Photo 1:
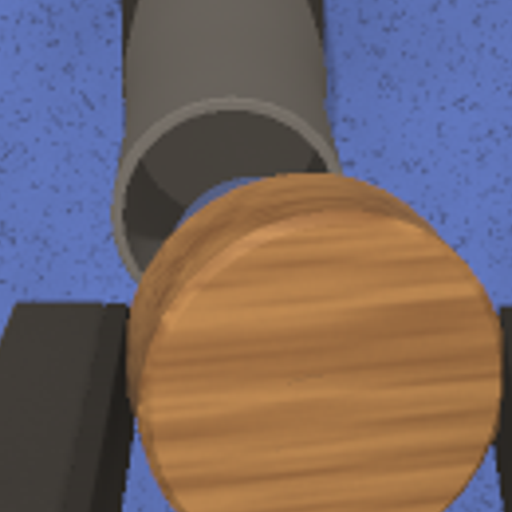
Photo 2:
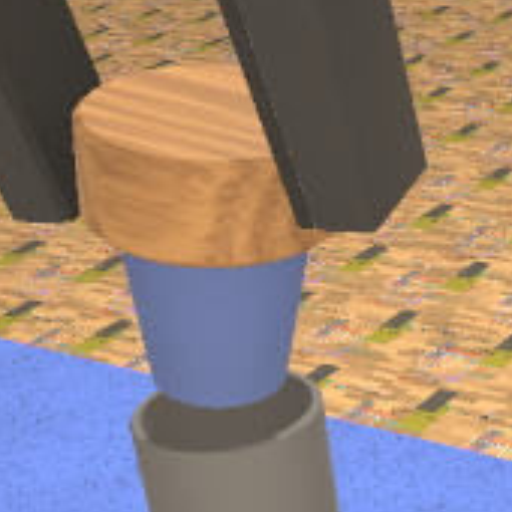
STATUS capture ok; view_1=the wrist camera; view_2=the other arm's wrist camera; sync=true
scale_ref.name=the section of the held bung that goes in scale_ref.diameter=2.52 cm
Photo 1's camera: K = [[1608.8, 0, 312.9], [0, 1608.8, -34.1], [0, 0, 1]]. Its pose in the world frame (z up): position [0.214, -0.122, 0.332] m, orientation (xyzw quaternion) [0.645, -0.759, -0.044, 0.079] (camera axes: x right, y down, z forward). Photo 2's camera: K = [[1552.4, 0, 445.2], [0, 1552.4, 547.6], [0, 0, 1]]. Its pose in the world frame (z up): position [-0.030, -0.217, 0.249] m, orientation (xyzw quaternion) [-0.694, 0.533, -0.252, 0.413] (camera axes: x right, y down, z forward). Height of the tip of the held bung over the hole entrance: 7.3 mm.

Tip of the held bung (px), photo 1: [250, 256]
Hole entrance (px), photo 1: [230, 214]
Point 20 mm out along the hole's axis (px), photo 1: [233, 274]
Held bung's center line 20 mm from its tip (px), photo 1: [286, 321]
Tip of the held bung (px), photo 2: [219, 372]
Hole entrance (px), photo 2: [226, 407]
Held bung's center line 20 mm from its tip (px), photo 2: [215, 244]
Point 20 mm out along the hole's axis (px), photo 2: [202, 281]
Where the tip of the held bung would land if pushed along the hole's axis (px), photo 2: [227, 417]
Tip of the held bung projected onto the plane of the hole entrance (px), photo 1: [248, 235]
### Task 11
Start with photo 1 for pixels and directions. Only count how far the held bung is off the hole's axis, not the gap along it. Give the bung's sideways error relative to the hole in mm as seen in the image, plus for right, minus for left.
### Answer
+2.0 mm
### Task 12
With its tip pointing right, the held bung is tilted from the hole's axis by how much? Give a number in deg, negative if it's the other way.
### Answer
-9
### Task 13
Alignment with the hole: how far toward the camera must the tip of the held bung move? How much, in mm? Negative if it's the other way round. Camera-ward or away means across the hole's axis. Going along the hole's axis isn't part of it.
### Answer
2.8
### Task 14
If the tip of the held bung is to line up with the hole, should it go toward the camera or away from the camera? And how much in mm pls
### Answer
2.8 mm toward
